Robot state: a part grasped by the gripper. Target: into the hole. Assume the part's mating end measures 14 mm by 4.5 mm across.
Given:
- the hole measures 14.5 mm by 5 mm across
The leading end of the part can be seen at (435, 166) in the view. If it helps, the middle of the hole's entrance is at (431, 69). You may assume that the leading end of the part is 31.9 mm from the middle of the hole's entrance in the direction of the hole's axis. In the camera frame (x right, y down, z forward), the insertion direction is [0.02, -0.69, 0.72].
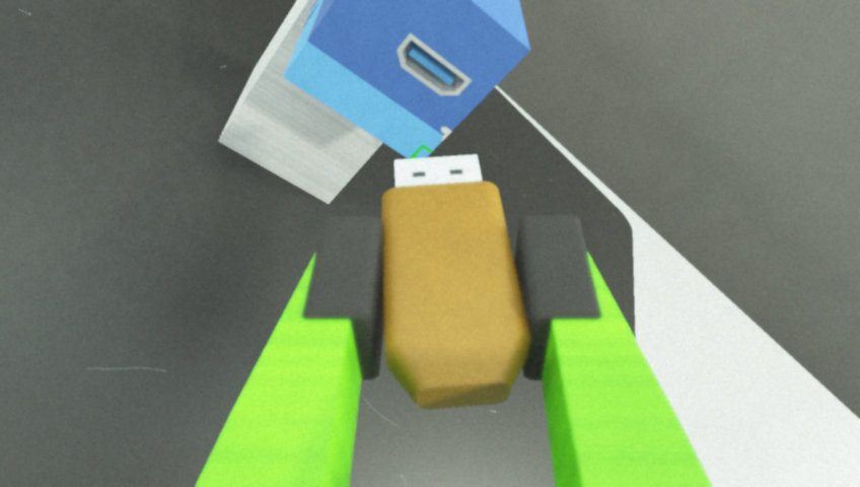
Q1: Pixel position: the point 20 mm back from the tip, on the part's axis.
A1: (446, 254)
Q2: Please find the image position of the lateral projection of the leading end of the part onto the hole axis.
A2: (427, 159)
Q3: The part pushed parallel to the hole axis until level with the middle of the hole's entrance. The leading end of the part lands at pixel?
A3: (438, 76)
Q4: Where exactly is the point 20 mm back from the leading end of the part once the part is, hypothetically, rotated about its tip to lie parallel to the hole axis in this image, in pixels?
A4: (434, 247)
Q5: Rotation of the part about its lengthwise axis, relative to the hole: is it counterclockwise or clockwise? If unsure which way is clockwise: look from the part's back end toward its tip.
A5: counterclockwise
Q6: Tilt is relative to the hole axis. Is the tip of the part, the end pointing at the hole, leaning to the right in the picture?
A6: No
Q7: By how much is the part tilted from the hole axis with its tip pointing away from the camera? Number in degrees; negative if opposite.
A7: -4
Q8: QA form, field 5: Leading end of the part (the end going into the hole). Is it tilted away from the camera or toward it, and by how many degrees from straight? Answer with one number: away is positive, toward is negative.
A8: -4°
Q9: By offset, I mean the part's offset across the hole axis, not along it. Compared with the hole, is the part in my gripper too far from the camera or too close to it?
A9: It's too far from the camera.
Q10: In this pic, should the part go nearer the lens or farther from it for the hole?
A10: Nearer
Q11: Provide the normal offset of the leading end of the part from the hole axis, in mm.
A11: 2.1
